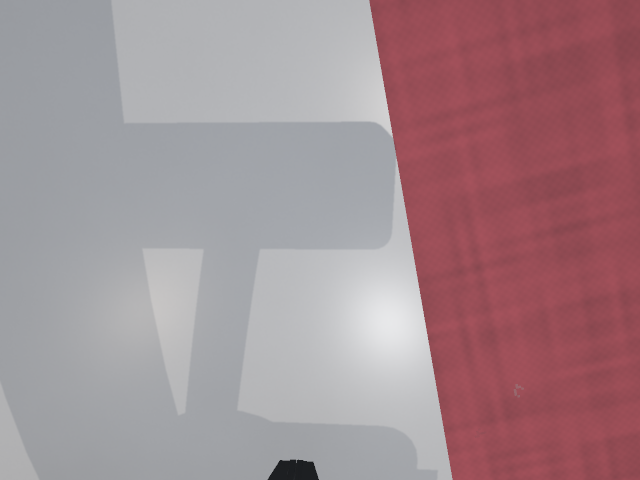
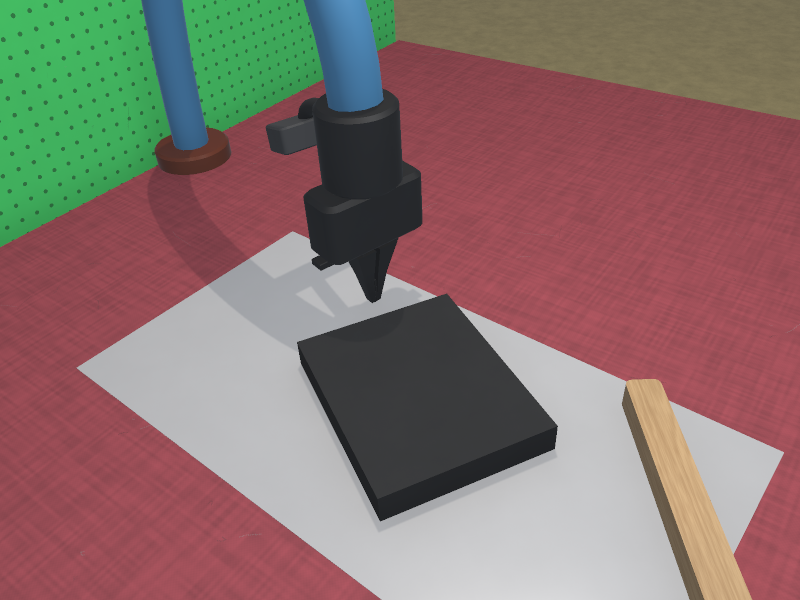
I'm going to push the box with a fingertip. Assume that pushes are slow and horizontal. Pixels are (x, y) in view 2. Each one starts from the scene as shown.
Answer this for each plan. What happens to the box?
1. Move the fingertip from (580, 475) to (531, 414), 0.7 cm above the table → It slides, and turns counterclockwise by about 10° (seen from above).
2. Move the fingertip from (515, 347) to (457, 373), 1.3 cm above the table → It slides along with almost no turn.
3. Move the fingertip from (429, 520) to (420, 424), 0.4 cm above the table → It slides along with almost no turn.
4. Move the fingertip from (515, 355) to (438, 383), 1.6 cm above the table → It slides along with almost no turn.
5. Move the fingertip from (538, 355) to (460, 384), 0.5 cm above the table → It slides along with almost no turn.
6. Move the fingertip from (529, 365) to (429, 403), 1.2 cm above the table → It slides, and turns clockwise by about 10° (seen from above).
